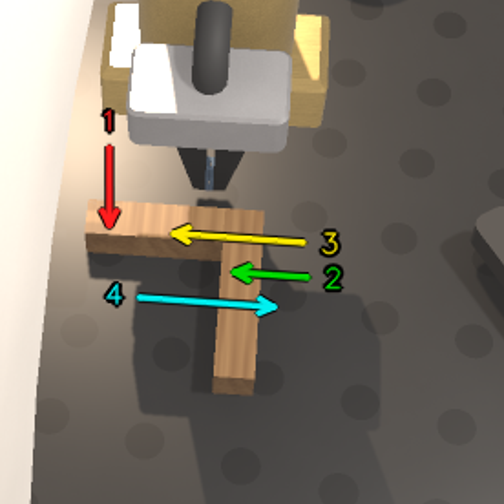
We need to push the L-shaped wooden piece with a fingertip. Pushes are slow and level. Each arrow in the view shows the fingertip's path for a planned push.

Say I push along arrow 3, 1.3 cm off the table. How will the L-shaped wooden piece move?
It slides, and turns counterclockwise by about 40° (seen from above).
